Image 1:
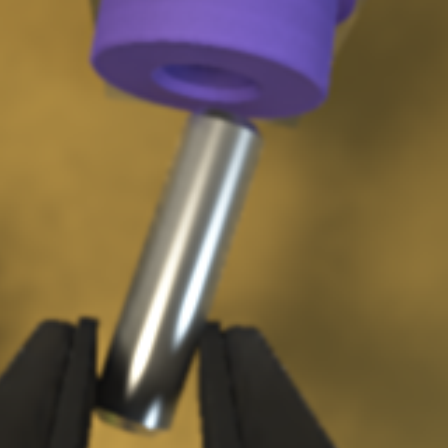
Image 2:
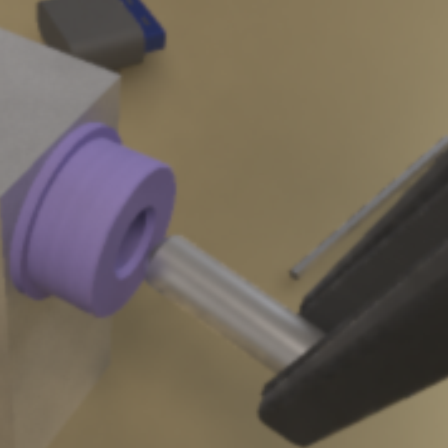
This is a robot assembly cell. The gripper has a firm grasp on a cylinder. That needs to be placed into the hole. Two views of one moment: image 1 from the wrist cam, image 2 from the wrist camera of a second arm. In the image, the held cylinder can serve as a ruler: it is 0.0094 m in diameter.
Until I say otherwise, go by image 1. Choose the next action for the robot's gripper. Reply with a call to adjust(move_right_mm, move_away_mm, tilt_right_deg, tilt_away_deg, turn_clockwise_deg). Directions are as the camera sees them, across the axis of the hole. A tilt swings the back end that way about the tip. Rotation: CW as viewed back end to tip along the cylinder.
adjust(-3.0, -4.3, 9, -3, 0)
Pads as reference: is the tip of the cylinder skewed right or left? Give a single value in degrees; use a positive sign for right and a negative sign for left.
17
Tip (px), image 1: (228, 118)
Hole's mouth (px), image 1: (207, 83)
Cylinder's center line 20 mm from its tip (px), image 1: (173, 286)
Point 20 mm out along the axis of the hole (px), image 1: (178, 262)
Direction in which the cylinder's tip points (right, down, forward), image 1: [0.31, -0.94, 0.16]
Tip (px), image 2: (157, 254)
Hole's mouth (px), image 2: (135, 242)
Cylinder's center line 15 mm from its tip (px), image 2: (233, 307)
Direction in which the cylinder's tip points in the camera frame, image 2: [-0.73, -0.49, 0.49]
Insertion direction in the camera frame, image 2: [-0.83, -0.36, 0.44]
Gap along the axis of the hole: 2.4 mm
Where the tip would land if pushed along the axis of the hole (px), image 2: (144, 248)
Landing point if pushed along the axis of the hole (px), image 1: (231, 98)
